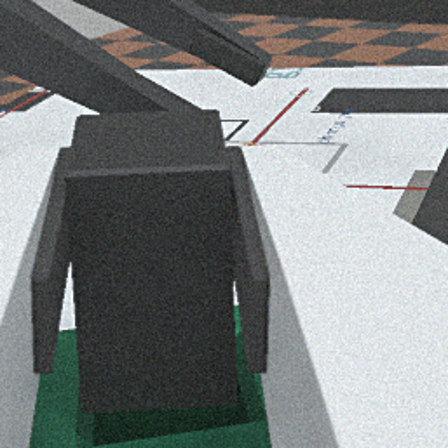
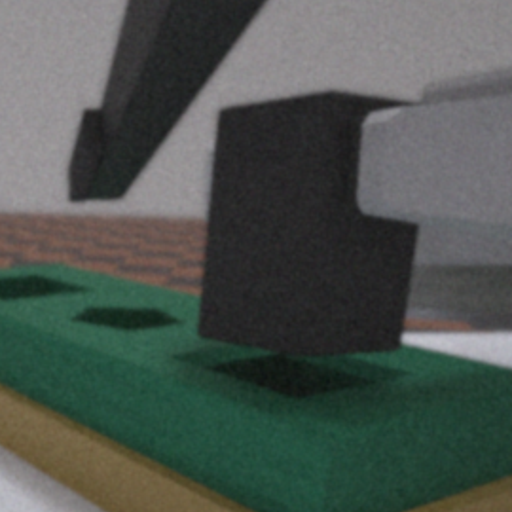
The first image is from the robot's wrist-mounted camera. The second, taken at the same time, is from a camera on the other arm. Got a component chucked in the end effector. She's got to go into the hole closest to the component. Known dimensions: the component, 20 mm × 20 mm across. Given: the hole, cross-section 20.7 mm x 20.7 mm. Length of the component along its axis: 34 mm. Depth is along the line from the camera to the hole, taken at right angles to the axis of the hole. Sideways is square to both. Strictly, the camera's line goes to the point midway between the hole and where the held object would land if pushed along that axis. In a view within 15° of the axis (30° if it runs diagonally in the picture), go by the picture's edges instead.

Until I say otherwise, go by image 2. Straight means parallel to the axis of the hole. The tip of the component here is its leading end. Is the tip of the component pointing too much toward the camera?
Yes
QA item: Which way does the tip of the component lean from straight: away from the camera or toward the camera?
The tip leans 7° toward the camera.
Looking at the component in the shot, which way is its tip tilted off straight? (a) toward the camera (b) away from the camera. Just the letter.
a
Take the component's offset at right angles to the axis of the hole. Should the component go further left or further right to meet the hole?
left
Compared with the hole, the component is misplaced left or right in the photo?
Right
